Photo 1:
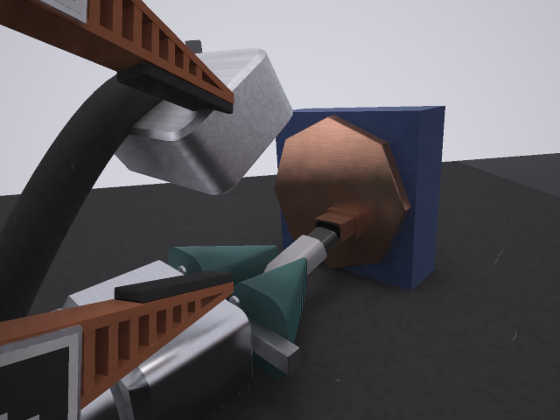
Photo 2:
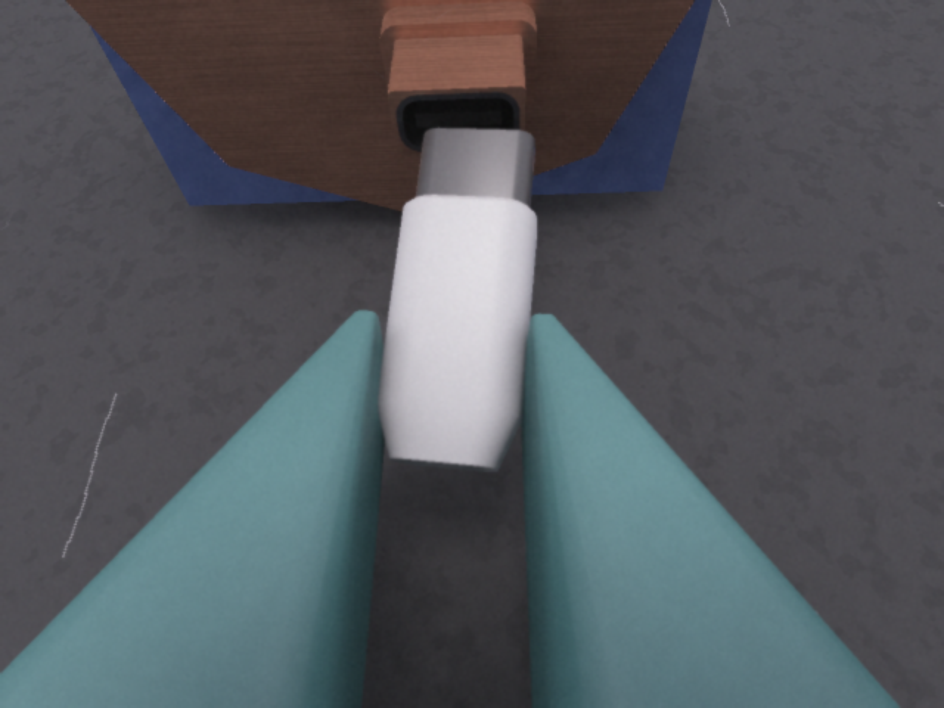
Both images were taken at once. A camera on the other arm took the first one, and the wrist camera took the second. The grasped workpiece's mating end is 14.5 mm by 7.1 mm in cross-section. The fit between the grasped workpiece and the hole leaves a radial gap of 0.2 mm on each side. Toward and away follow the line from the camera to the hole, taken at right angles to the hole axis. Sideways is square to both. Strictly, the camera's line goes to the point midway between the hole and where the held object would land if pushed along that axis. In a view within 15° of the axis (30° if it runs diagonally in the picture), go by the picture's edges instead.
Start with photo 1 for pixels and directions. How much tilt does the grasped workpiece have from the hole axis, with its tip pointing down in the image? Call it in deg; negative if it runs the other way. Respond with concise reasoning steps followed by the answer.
Tip at [327, 234]
20 mm back along its center line: [302, 256]
If it were straight, that would be at [303, 246]
The difference has a component of 8.5 px down in the image
At about 2.02 px/mm, that's 8.5 / 2.02 = 4.2 mm
Its tail end leans asin(4.2 / 20) = 12° that way, so its tip points up in the image
So: -12

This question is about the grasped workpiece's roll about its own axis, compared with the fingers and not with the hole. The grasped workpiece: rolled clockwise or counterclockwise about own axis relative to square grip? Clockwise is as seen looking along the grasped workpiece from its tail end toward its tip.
counterclockwise

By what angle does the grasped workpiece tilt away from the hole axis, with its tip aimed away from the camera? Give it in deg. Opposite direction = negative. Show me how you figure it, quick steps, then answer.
Tip at [327, 234]
20 mm back along its center line: [302, 256]
If it were straight, that would be at [303, 246]
The difference has a component of 7.5 px away from the camera
At about 1.38 px/mm, that's 7.5 / 1.38 = 5.4 mm
Its tail end leans asin(5.4 / 20) = 16° that way, so its tip points towards the camera
So: -16

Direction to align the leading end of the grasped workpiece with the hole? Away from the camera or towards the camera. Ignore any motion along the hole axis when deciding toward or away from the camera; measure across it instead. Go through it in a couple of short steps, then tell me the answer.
Photo 1: tip at [327, 234], hole at [327, 230]
Photo 2: tip at [480, 143], hole at [458, 123]
Let g be the gap along the axis, d the offset away from photo 1's camera, and s the offset downward in photo 1
s ≈ 2.0 mm
In photo 1 it looks 0.9 mm out along the axis: 0.67 g + 0.75 d - 0.01 s = 0.9
In photo 2 it looks 2.9 mm across the axis (right is positive): -0.78 d + 0.62 s = 2.9
Solving: g = 3.8 mm, d = -2.1 mm
So: away

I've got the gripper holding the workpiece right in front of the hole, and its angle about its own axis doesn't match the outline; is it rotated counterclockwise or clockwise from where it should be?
It's rotated 3° counterclockwise from where it should be.

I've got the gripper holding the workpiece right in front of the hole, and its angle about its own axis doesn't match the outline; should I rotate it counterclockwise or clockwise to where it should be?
Rotate it 3° clockwise.

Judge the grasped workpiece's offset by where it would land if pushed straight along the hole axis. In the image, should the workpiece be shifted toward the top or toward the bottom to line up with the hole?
Toward the top
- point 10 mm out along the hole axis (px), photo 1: [316, 235]
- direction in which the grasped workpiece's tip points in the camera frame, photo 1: [0.70, -0.54, 0.47]
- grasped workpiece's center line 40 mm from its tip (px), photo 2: [446, 447]
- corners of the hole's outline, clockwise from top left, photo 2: [399, 101], [514, 96], [513, 144], [407, 147]
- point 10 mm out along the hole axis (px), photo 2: [457, 173]
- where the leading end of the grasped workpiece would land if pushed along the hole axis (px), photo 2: [480, 125]
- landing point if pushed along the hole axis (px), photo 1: [331, 232]

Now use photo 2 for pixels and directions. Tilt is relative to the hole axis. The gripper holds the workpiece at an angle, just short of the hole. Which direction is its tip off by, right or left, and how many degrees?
Right, 5 degrees

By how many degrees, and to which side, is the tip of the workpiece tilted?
5° to the right
